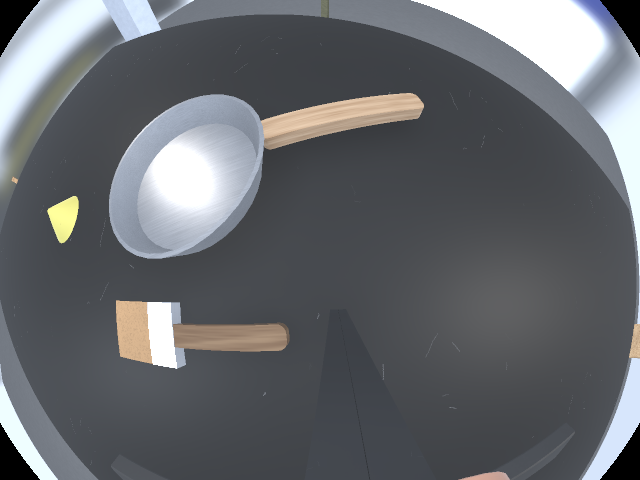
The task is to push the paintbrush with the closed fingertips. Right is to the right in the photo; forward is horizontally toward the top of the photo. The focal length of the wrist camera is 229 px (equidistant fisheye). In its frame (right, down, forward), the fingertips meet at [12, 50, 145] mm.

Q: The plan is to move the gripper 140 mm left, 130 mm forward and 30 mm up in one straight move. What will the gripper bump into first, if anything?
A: The pan

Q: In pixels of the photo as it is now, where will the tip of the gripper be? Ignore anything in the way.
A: [167, 141]

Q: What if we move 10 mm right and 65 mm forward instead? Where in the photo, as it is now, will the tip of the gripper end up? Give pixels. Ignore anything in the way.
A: [350, 222]
